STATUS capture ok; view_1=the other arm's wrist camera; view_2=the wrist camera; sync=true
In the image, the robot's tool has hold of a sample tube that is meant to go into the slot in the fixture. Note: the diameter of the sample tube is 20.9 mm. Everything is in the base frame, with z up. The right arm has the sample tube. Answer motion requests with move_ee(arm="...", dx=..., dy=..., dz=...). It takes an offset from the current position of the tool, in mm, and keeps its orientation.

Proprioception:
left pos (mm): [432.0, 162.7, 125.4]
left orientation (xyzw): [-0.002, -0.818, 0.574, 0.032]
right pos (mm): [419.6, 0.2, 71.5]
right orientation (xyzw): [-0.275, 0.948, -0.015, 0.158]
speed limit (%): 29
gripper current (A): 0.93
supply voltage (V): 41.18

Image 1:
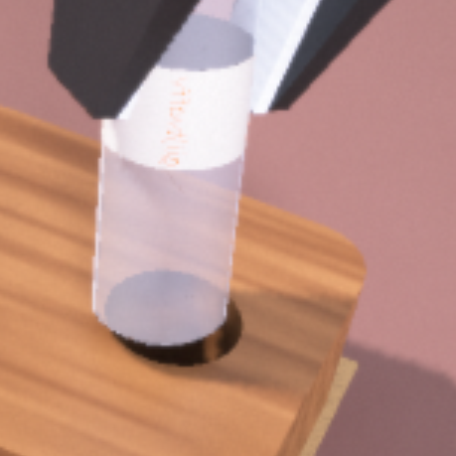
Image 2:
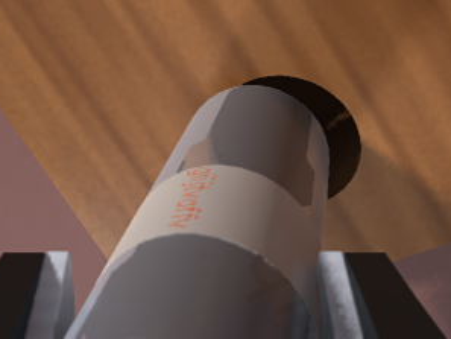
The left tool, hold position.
move_ee(arm="left", dx=0.0, dy=0.0, dz=0.0)
